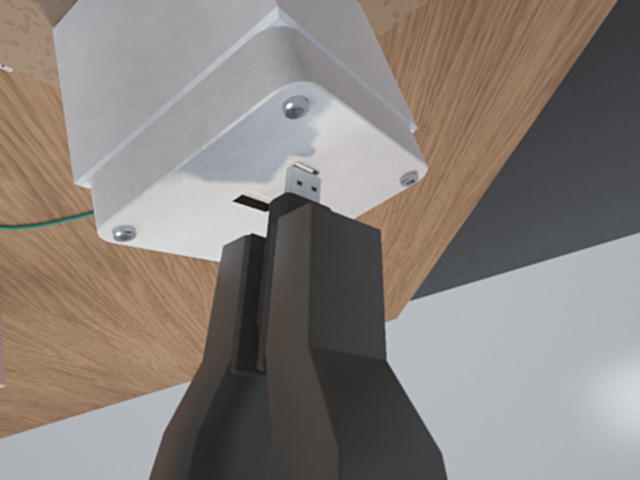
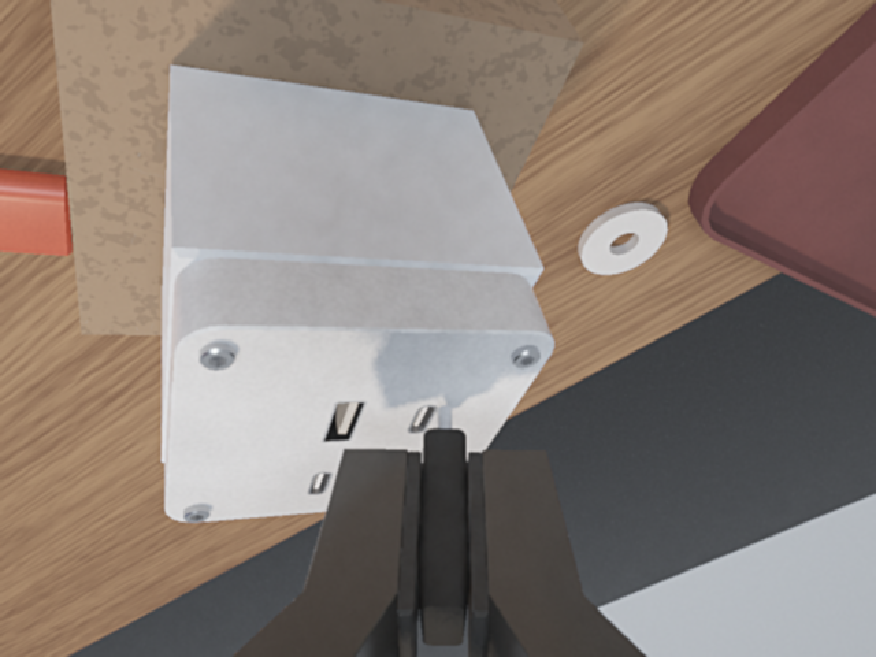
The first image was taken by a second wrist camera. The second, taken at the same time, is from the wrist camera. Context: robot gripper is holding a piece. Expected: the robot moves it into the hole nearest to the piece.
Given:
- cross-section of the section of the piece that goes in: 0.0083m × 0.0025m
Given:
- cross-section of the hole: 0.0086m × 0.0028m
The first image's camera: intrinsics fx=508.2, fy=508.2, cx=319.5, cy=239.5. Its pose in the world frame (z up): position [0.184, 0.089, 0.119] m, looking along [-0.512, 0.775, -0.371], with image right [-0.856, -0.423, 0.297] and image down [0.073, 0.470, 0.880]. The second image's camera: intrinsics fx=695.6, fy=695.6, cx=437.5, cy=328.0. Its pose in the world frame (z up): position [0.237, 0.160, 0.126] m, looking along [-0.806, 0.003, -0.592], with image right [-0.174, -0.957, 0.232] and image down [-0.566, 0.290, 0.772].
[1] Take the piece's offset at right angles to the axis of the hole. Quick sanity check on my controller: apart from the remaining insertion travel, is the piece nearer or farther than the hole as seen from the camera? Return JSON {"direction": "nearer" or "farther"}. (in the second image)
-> {"direction": "nearer"}
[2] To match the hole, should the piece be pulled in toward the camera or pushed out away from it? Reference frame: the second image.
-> Pushed out
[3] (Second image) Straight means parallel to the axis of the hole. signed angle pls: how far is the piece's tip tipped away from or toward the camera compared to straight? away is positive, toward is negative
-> +17°
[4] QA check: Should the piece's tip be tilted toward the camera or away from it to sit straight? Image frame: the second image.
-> The tip should be tilted 17° toward the camera.
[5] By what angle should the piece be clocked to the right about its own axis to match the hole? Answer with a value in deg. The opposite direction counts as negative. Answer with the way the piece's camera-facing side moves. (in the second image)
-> 17
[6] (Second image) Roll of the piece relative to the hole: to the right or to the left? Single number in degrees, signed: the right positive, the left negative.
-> -17
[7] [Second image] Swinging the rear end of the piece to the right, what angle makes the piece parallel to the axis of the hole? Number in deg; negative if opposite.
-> 12
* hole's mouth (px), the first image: (304, 170)
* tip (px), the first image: (304, 173)
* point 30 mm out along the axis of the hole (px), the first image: (349, 299)
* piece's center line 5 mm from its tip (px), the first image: (302, 195)
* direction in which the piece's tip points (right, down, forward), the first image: [0.06, -0.93, 0.36]
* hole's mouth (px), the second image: (422, 419)
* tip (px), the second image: (444, 422)
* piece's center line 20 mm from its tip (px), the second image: (444, 518)
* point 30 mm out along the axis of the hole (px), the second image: (465, 587)
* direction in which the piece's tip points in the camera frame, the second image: [0.02, -0.60, 0.80]
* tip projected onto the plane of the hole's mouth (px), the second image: (440, 405)
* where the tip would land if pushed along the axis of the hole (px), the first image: (299, 159)
